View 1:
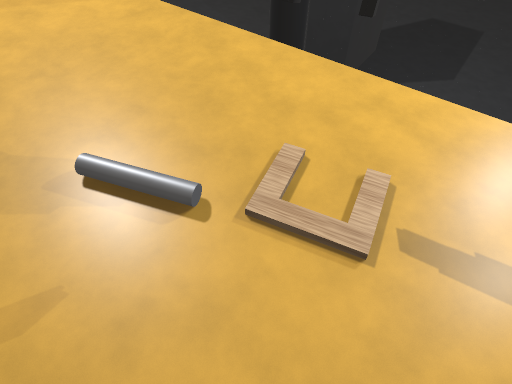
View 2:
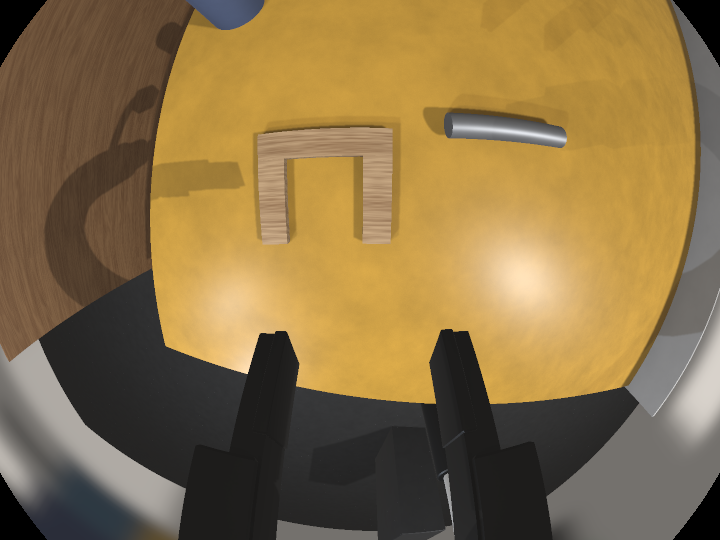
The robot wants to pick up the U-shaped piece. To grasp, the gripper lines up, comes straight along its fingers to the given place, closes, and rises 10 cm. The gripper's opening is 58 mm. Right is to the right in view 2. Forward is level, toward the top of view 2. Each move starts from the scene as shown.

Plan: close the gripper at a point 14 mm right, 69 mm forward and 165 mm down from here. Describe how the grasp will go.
It's held firmly, and lifts cleanly.

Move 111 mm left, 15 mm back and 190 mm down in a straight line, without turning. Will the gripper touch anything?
Yes

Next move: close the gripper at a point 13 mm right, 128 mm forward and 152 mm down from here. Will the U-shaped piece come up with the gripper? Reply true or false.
false

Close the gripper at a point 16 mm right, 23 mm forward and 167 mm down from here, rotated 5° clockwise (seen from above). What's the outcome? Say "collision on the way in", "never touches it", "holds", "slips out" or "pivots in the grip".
holds
